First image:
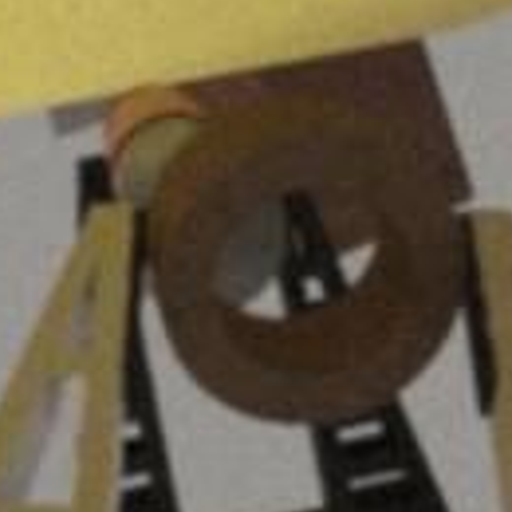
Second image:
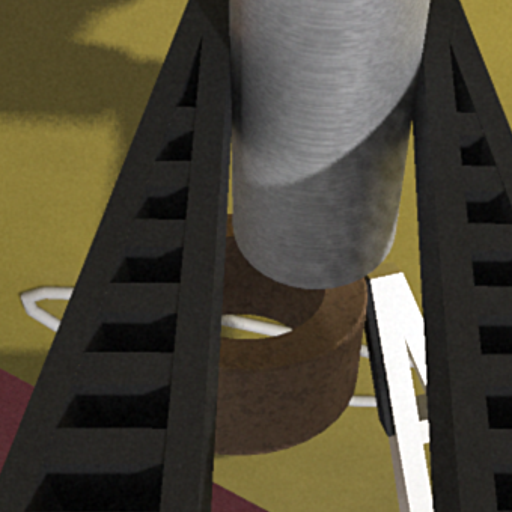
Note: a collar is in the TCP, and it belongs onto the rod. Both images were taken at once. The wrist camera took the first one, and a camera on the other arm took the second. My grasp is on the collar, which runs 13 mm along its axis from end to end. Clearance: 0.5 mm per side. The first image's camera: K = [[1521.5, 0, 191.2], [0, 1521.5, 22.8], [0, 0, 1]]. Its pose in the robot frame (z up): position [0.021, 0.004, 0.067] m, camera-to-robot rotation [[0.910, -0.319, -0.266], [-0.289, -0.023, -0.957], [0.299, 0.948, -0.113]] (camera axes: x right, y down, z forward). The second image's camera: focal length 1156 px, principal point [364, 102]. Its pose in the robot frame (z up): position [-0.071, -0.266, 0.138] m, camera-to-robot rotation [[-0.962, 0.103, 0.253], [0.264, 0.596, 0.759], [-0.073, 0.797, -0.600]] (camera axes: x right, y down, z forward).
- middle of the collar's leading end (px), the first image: [286, 230]
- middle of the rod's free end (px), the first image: [203, 234]
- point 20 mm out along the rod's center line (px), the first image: [218, 262]
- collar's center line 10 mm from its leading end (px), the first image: [308, 269]
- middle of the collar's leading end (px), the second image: [245, 284]
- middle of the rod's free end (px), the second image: [314, 221]
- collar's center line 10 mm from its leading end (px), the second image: [241, 346]
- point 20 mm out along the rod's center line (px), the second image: [308, 320]
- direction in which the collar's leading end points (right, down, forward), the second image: [0.10, -0.86, -0.50]
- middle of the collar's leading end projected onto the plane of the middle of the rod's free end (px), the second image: [245, 215]
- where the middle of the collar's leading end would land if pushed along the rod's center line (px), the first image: [271, 213]

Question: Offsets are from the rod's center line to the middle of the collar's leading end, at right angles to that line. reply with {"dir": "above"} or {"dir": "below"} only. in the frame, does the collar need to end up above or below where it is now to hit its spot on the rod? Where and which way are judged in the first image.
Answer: {"dir": "below"}

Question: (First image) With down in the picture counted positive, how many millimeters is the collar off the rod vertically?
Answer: -2.2 mm

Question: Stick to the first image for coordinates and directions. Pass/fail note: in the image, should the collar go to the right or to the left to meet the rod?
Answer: To the left

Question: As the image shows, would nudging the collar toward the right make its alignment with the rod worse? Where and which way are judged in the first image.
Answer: Yes

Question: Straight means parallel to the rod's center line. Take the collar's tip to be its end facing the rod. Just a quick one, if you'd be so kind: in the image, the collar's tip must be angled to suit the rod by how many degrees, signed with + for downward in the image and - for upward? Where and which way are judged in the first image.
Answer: +14.6°

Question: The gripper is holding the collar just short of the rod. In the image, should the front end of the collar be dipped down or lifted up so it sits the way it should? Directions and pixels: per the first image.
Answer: down

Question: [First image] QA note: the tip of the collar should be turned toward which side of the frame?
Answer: Right

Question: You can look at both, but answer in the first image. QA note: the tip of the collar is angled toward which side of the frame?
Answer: Left

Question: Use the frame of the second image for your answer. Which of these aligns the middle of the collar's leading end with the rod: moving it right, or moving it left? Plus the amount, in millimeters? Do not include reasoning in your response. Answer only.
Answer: right, 7.9 mm

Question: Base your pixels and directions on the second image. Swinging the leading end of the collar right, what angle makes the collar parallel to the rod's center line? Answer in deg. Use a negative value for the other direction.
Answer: -2.1

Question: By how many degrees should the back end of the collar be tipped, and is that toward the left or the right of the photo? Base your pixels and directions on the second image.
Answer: 2.1°, toward the right.
